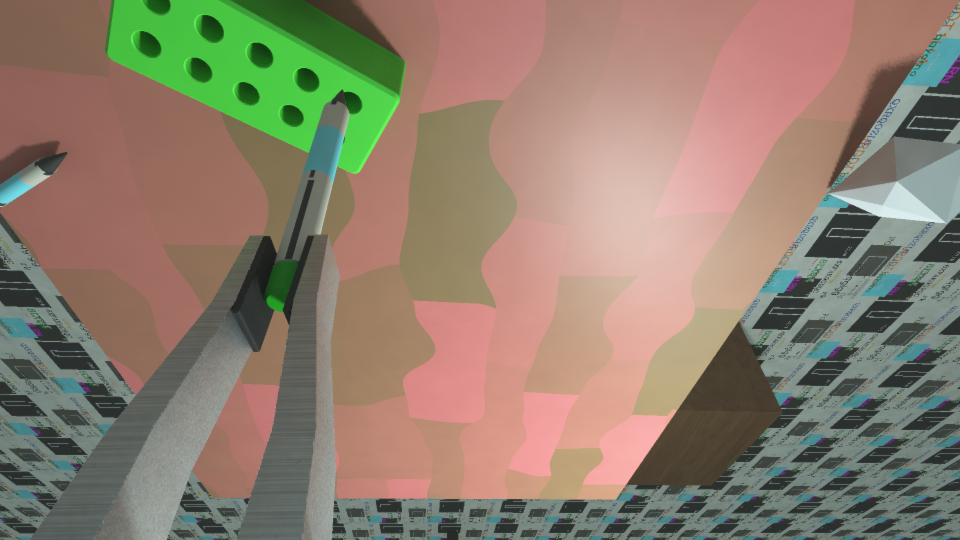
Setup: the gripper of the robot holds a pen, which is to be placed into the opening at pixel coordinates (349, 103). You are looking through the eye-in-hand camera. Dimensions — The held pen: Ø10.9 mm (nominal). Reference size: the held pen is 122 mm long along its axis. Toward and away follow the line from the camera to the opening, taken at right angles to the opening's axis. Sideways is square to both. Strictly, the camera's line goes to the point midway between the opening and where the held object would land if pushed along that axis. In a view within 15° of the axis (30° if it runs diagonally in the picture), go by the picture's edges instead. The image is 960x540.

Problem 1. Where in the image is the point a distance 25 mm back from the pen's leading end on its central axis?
(333, 120)
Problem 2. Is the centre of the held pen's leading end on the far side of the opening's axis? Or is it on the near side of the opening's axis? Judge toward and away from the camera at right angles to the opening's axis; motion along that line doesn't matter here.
near side
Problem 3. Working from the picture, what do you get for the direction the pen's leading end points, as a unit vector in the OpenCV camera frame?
[-0.04, -0.73, 0.68]
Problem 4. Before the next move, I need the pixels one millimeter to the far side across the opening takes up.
1.8
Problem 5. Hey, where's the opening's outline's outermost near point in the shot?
(353, 93)
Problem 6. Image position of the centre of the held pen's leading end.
(342, 90)
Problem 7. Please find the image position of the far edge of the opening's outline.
(346, 112)
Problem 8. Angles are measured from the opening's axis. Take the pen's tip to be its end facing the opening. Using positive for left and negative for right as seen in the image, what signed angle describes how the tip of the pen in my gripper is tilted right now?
1.7°
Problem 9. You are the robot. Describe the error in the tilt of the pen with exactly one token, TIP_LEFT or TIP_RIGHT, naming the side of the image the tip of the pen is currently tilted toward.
TIP_LEFT
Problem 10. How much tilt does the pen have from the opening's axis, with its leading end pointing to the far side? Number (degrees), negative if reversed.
-1.2
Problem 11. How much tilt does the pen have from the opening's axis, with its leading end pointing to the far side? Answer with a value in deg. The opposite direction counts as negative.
-1.2
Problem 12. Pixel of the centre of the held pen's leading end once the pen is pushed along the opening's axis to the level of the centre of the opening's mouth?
(348, 72)
